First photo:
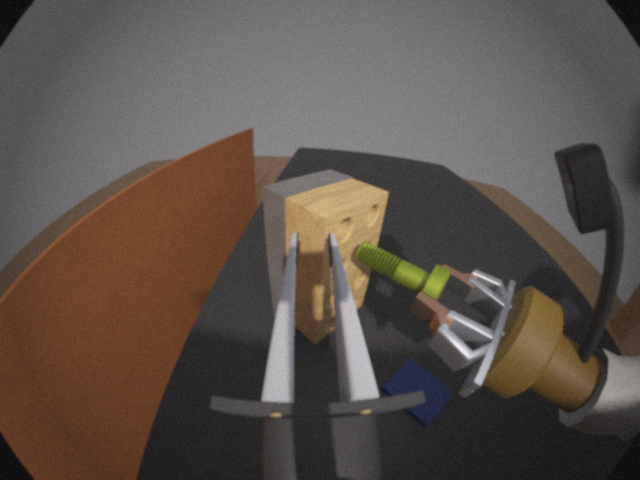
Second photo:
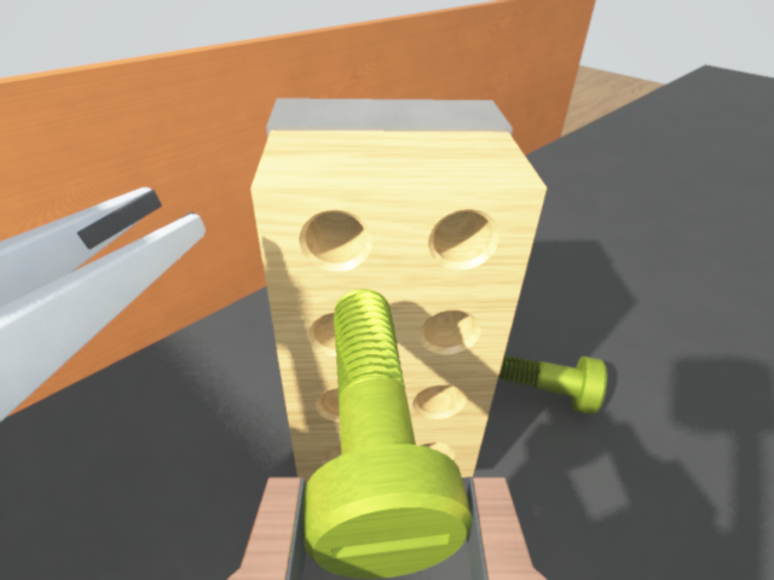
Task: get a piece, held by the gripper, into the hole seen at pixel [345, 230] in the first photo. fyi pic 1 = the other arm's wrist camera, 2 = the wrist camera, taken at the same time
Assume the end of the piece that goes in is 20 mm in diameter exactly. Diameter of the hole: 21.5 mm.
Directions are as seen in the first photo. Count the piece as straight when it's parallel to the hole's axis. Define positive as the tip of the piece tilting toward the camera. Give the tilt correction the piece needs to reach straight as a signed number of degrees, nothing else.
-2.9
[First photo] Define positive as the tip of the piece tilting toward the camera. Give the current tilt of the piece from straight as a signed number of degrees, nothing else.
2.9
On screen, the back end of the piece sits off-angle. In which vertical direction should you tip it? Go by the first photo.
Down
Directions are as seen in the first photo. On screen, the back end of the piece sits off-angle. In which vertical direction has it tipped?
Up
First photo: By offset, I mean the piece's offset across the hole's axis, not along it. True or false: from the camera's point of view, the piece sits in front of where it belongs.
False
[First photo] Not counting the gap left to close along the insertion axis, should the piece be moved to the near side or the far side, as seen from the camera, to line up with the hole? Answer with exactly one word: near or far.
near
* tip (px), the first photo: (361, 251)
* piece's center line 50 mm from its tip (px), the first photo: (409, 276)
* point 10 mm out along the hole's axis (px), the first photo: (353, 235)
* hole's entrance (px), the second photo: (335, 241)
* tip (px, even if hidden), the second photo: (361, 309)
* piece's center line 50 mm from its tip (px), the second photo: (376, 431)
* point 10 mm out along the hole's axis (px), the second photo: (335, 258)
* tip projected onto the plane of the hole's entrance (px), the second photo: (361, 282)
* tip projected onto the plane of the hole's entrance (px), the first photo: (348, 243)
